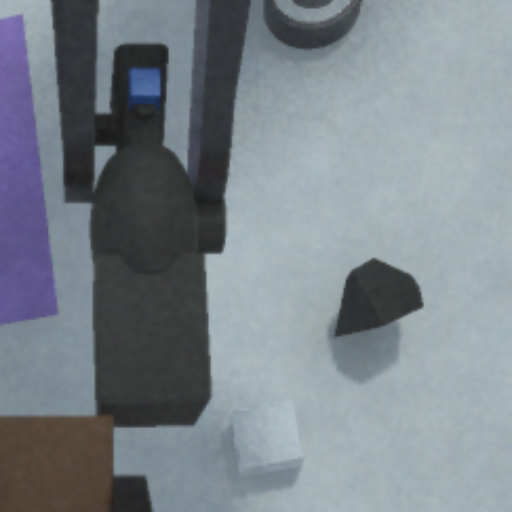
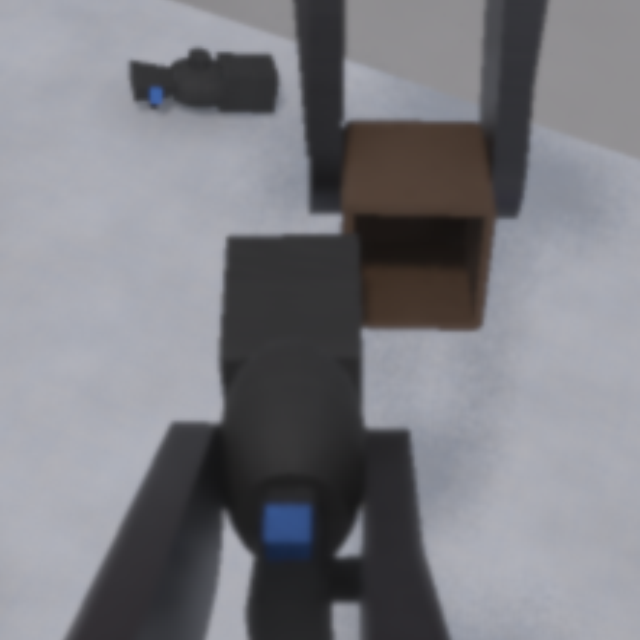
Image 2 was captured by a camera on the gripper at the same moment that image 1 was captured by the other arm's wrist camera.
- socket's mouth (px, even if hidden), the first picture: (48, 423)
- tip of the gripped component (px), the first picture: (150, 415)
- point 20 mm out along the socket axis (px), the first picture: (49, 301)
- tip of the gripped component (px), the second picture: (294, 281)
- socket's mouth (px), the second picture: (415, 270)
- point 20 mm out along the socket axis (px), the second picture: (421, 358)
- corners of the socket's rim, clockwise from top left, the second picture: (353, 213), (485, 216), (473, 323), (349, 320)
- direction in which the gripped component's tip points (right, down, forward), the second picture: [-0.02, -0.76, 0.65]
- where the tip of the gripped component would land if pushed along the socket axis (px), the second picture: (294, 275)
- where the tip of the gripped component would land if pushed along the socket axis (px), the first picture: (150, 423)

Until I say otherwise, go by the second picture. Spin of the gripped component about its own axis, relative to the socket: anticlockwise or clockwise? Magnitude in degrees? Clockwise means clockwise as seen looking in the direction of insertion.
anticlockwise, 2 degrees

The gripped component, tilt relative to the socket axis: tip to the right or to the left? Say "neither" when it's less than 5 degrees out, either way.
neither

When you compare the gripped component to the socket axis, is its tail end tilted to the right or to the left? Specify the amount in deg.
right, 1 degree

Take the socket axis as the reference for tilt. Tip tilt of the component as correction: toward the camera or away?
As correction, the tip should be tilted 7° away from the camera.

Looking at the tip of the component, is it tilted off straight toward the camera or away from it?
Toward

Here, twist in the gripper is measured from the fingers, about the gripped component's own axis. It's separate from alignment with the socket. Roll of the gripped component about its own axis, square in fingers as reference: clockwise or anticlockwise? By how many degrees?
anticlockwise, 1 degree

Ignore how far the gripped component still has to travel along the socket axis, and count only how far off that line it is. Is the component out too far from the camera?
Yes

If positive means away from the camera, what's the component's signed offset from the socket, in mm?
+0.8 mm
